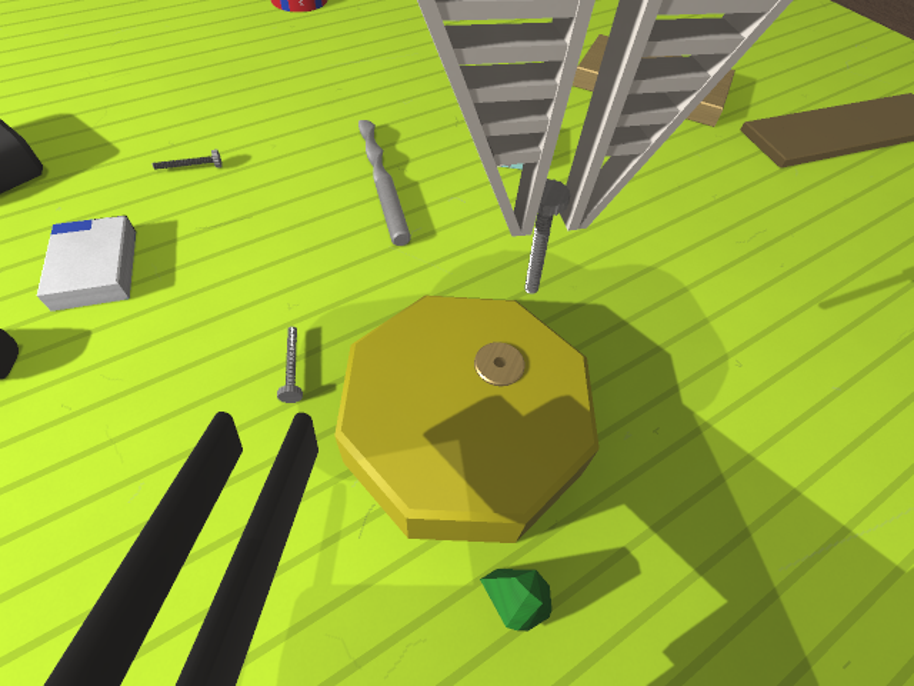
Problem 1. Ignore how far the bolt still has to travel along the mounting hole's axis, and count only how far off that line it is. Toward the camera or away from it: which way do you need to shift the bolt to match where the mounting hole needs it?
Away
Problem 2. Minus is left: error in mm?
3.3 mm
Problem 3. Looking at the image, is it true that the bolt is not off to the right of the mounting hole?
No
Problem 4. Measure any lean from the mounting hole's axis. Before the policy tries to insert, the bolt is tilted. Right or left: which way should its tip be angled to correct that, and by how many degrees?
Left, 2 degrees
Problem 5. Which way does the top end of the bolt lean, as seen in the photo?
Left
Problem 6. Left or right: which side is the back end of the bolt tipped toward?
Left
